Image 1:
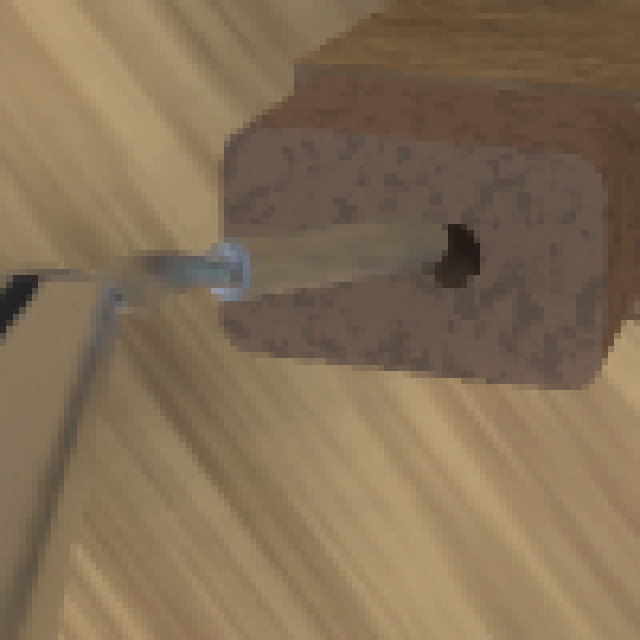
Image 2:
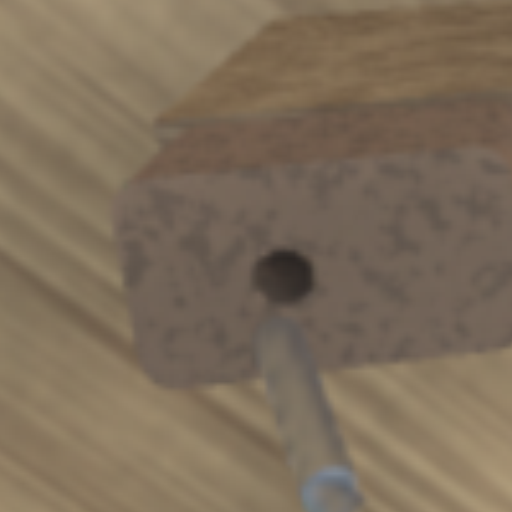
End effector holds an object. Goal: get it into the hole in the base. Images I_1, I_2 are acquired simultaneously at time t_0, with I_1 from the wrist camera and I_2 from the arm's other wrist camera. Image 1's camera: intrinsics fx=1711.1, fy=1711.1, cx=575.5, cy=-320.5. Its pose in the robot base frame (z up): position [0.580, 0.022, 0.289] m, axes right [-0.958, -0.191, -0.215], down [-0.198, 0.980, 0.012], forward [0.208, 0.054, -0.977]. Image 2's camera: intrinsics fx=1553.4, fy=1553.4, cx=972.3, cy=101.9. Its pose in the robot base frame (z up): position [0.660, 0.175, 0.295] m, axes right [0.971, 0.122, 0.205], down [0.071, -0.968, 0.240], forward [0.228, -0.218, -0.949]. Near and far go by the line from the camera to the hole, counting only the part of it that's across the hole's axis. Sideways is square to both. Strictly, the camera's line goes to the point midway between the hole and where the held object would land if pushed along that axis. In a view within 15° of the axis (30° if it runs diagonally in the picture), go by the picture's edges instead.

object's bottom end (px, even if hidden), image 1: (430, 238)
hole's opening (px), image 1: (450, 254)
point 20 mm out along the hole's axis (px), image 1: (396, 319)
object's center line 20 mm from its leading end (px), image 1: (315, 256)
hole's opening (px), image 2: (283, 277)
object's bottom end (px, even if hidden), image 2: (277, 335)
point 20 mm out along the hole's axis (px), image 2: (245, 339)
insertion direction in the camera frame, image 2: [-0.21, -0.24, 0.95]
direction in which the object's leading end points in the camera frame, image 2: [-0.51, -0.37, 0.77]
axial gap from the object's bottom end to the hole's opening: 7.9 mm
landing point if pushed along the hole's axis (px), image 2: (291, 311)
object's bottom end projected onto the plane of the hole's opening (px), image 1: (450, 216)
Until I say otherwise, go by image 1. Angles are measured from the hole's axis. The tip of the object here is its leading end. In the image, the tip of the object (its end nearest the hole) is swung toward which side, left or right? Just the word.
right
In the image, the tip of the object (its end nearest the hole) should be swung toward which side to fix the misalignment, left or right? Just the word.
left
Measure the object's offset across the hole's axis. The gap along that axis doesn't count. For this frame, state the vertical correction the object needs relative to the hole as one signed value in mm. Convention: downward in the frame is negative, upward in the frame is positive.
-4.5 mm
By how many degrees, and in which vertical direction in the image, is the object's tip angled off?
11° down
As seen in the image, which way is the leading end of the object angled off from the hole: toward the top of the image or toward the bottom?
bottom
